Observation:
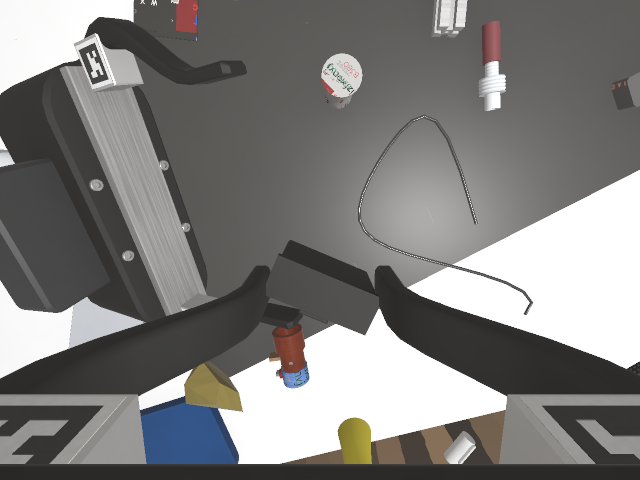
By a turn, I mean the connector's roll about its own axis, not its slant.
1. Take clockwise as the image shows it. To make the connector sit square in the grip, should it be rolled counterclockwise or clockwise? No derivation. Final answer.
counterclockwise

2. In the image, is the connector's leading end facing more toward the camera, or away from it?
away

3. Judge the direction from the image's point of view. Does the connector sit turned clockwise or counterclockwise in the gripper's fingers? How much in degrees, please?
clockwise, 23 degrees

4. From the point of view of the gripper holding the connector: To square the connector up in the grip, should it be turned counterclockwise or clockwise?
counterclockwise
